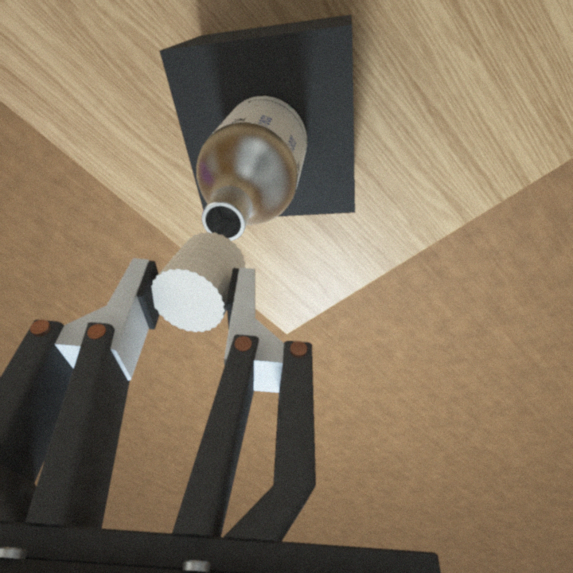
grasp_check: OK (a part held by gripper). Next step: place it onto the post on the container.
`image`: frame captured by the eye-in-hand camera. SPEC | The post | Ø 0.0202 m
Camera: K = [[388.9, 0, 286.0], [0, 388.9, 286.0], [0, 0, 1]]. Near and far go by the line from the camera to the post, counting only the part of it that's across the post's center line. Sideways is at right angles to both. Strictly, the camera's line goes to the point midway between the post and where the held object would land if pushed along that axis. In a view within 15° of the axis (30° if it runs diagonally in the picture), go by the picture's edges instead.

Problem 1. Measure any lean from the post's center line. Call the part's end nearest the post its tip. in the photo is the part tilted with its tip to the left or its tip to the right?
right
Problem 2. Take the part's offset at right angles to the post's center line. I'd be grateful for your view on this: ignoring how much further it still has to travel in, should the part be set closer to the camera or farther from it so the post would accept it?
farther
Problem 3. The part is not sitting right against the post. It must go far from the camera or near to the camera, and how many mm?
Far from the camera, by 5.5 mm.
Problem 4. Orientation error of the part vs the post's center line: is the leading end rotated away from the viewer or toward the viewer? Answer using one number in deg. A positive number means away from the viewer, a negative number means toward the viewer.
2
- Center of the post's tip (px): [223, 222]
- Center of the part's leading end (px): [213, 262]
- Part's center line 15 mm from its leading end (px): [199, 283]
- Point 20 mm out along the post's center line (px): [210, 246]
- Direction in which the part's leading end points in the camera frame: [0.18, -0.55, 0.82]
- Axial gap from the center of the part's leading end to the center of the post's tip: 35.4 mm
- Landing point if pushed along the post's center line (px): [235, 217]
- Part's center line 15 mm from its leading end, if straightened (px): [202, 286]
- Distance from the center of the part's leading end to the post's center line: 6.7 mm
